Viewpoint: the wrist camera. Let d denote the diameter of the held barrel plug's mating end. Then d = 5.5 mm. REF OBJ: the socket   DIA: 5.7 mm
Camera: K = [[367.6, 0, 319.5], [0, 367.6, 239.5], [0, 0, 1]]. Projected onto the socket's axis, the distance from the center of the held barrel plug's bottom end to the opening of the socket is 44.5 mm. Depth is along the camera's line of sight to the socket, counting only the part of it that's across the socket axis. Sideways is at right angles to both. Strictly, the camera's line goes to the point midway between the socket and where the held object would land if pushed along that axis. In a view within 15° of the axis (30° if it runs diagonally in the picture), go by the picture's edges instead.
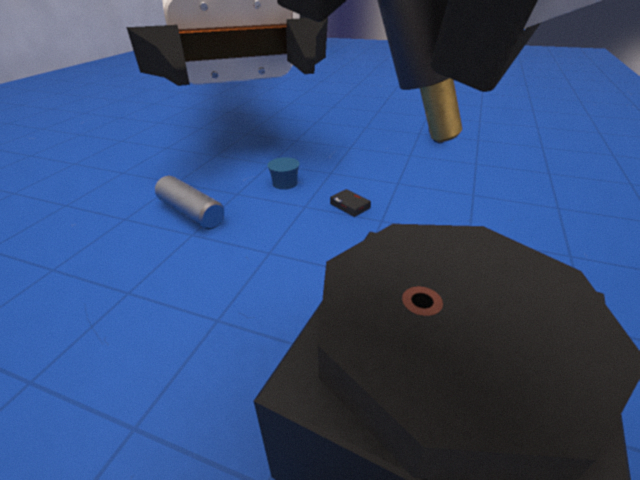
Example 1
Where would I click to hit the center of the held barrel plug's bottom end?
(447, 137)
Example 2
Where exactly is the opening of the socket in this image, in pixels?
(422, 300)
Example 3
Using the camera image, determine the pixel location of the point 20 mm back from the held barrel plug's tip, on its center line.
(422, 16)
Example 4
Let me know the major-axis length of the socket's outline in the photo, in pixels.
23 px
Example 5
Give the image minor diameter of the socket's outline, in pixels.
16 px
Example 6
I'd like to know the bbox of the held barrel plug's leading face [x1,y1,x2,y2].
[436, 132, 458, 142]
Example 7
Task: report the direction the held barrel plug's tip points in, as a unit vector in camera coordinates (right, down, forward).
[0.36, 0.80, 0.48]
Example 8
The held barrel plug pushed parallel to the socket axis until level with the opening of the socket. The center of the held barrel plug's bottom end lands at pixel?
(414, 307)
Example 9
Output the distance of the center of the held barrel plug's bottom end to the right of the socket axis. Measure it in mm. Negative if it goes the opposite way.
-1.7
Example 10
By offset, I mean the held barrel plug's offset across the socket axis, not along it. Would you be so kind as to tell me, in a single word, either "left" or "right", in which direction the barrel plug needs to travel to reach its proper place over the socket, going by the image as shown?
right
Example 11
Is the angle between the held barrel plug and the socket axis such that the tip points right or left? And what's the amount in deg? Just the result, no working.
right, 21°
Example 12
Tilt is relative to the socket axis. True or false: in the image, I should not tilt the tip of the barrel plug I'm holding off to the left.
False
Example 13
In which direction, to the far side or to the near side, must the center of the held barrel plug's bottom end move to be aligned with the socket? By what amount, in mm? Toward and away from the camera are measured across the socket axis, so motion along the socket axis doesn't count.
far side, 3.1 mm
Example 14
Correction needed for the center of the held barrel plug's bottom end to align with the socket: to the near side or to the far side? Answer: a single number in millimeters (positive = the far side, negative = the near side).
3.1
